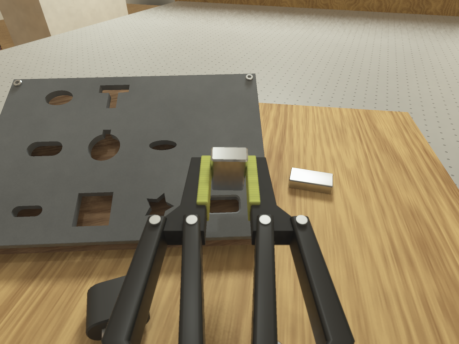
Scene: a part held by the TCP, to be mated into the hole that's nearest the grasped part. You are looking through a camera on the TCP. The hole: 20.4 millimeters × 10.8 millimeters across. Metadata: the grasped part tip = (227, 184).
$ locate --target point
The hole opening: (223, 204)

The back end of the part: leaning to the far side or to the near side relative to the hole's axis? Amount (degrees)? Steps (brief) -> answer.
If it were straight, the part would be seen about 25° from end-on
It's seen about 27° from end-on
Its back end leans 27 - 25 = 2° to the far side, so its tip points to the near side
Answer: 2 degrees to the far side

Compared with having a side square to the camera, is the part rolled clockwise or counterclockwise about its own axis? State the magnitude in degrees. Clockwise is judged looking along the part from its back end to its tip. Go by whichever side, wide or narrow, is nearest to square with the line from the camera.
3 degrees counterclockwise

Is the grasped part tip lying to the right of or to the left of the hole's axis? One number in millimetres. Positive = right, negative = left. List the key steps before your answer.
Tip at (227, 184), hole at (223, 204)
Gap along the axis ≈ 22.9 mm
Pushed straight in, it lands at (227, 199)
Its miss has a component of 4.3 px right
Scale that way ≈ 1.56 px/mm
Offset = 4.3 / 1.56 = 2.8 mm
Answer: 2.8

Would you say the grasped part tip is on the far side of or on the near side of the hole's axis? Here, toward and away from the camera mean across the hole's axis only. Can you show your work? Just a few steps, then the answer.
Tip at (227, 184), hole at (223, 204)
Gap along the axis ≈ 22.9 mm
Pushed straight in, it lands at (227, 199)
Its miss has a component of 4.5 px to the far side
Scale that way ≈ 1.45 px/mm
Offset = 4.5 / 1.45 = 3.1 mm
Answer: far side

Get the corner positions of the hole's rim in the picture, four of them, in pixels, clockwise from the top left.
(207, 196), (238, 195), (239, 211), (207, 212)

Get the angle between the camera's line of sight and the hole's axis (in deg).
21

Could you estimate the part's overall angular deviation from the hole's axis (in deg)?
2
